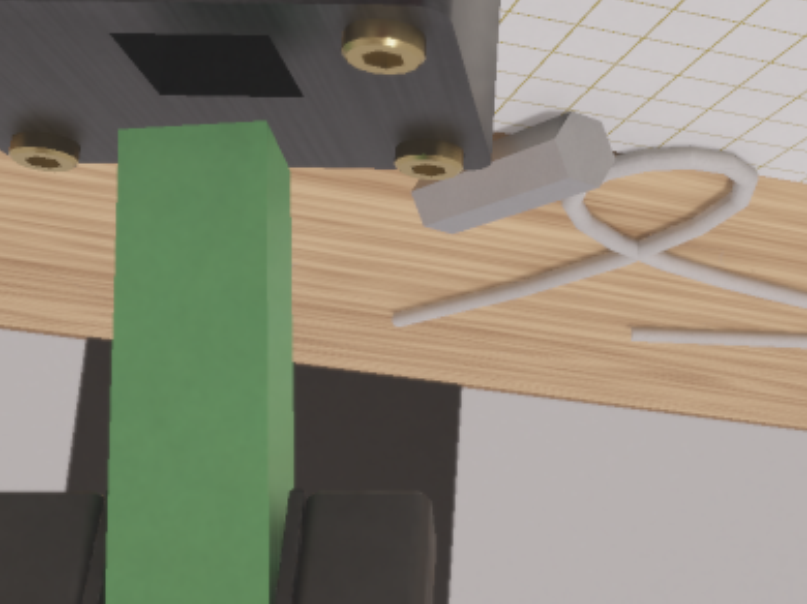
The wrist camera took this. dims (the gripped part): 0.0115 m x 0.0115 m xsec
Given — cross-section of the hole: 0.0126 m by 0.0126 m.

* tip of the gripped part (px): (208, 151)
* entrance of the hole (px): (211, 66)
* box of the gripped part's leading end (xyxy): [118, 120, 290, 179]
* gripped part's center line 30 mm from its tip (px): (205, 521)
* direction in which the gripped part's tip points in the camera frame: [-0.06, -0.95, 0.30]
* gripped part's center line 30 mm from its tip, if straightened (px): (165, 522)
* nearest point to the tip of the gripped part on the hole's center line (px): (202, 137)
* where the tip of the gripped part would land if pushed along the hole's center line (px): (216, 81)

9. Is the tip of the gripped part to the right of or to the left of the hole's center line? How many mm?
right, 0.6 mm

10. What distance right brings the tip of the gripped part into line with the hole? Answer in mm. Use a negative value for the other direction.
-0.6

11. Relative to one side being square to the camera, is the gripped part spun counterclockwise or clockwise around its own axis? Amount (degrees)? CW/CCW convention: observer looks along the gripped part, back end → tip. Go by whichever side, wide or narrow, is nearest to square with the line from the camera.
counterclockwise, 12.5°

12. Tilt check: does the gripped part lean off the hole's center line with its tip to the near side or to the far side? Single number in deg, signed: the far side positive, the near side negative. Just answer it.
2.4

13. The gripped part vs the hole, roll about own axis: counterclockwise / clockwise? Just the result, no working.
clockwise

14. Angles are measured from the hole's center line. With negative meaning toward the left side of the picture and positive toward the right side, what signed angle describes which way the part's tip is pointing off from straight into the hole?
-5.7°

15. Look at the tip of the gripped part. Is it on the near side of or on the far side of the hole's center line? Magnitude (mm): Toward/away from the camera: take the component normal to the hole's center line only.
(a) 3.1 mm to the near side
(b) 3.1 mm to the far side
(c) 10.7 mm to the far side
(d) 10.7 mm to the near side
b

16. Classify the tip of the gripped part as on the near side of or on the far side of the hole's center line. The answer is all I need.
far side
